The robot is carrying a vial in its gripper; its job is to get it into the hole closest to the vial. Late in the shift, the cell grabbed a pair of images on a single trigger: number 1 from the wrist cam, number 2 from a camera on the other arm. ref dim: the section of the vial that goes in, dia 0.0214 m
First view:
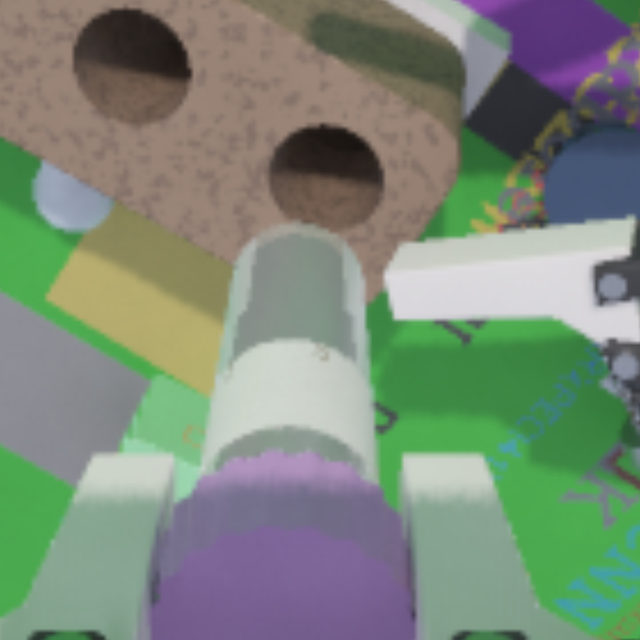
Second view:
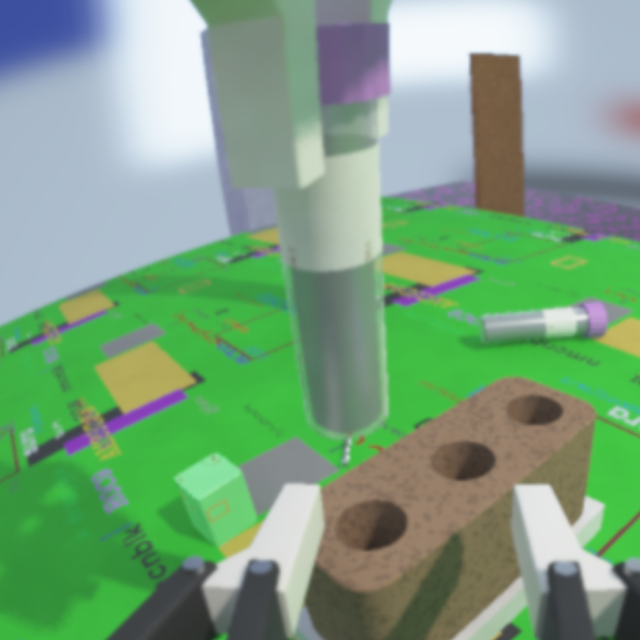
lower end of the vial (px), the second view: (347, 414)
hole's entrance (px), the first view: (325, 180)
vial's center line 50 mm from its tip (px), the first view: (291, 427)
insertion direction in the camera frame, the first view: [0.12, -0.52, 0.84]
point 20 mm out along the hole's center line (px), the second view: (362, 471)
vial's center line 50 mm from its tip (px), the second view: (329, 233)
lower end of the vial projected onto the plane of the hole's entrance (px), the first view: (324, 187)
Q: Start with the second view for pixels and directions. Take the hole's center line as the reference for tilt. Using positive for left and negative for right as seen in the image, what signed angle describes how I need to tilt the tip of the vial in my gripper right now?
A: -3°
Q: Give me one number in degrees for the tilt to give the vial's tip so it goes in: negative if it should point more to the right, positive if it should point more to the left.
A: -3°
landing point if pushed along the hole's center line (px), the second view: (366, 523)
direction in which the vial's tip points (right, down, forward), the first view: [0.00, -0.43, 0.90]
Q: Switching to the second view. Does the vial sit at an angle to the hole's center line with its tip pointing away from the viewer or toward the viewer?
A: away
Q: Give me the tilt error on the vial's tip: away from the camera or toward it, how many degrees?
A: Away from the camera, 9°
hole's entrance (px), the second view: (371, 524)
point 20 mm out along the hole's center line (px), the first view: (312, 225)
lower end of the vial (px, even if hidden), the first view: (297, 282)
